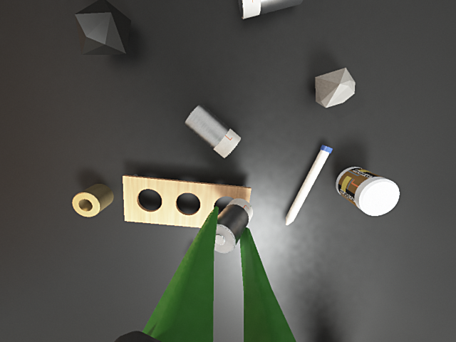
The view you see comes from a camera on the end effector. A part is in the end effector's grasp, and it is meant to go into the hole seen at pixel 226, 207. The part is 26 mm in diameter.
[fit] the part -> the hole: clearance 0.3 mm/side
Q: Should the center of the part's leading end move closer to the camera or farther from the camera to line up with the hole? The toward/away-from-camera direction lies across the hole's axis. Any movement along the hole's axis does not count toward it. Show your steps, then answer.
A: Tip at (240, 210), hole at (226, 207)
Gap along the axis ≈ 11.7 mm
Pushed straight in, it lands at (239, 204)
Its miss has a component of 2.3 px closer to the camera
Scale that way ≈ 0.85 px/mm
Offset = 2.3 / 0.85 = 2.7 mm
=> farther

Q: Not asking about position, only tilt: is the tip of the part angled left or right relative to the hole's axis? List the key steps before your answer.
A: Tip at (240, 210)
50 mm back along its center line: (219, 239)
If it were straight, that would be at (244, 241)
The difference has a component of 24.3 px left
At about 1.3 px/mm, that's 24.3 / 1.3 = 18.7 mm
Its tail end leans asin(18.7 / 50) = 22° that way, so its tip points right
=> right

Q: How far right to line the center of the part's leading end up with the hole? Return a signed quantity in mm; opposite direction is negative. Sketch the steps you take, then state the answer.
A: Tip at (240, 210), hole at (226, 207)
Gap along the axis ≈ 11.7 mm
Pushed straight in, it lands at (239, 204)
Its miss has a component of 13.9 px right
Scale that way ≈ 0.94 px/mm
Offset = 13.9 / 0.94 = 14.8 mm
=> -14.8

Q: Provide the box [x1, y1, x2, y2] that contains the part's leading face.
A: [228, 198, 253, 221]

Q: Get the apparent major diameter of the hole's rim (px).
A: 25 px

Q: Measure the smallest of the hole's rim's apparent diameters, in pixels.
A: 22 px

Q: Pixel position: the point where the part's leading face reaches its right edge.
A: (253, 211)

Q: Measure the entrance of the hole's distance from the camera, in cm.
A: 21.4 cm

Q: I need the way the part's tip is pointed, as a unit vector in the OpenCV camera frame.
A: [0.36, -0.27, 0.89]
